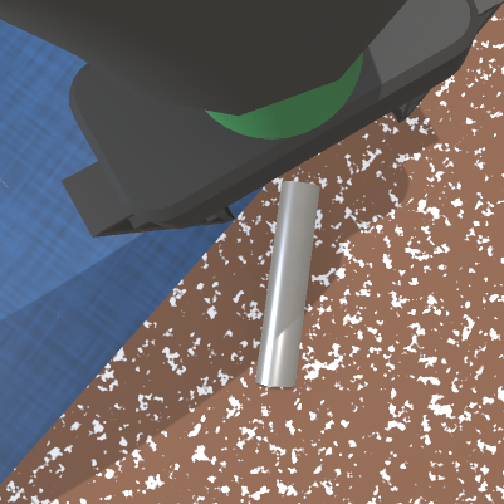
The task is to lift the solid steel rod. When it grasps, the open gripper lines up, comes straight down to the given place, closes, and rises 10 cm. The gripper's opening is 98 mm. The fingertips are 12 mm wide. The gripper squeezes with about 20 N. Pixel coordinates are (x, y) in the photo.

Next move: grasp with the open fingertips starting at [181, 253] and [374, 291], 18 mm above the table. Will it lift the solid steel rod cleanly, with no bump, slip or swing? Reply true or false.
false
